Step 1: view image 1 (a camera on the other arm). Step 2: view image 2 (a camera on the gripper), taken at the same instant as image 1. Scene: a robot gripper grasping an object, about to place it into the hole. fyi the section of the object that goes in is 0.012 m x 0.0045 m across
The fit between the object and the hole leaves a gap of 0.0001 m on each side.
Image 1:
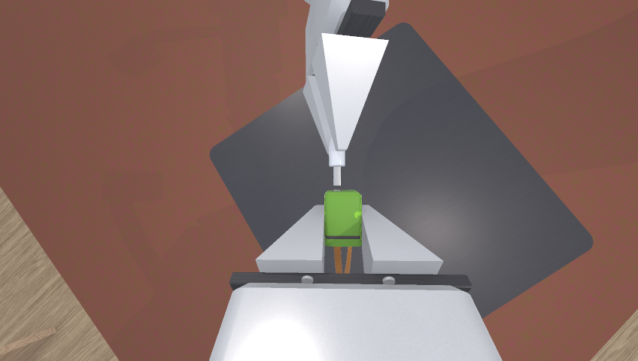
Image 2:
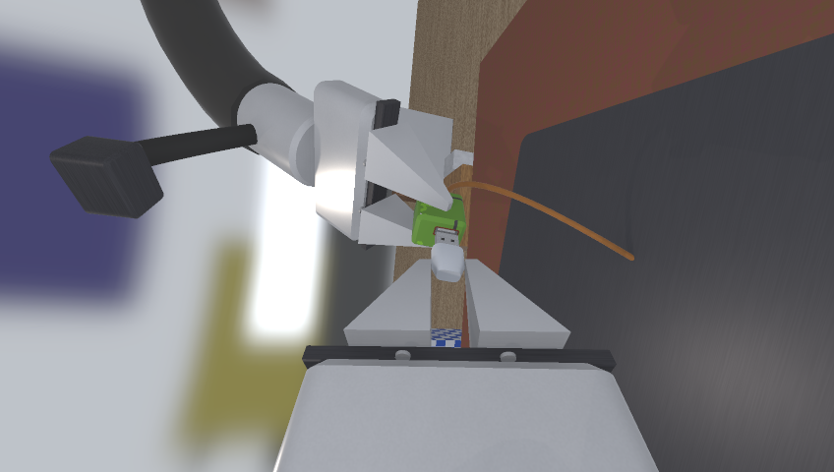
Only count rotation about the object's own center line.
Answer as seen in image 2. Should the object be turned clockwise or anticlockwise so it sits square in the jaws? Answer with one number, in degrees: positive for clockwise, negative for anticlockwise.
-14
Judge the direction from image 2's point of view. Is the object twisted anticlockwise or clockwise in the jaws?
clockwise
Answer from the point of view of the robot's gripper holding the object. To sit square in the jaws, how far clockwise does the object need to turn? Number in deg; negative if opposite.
-14
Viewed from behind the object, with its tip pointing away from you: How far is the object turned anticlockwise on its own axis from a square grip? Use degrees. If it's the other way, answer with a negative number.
-14
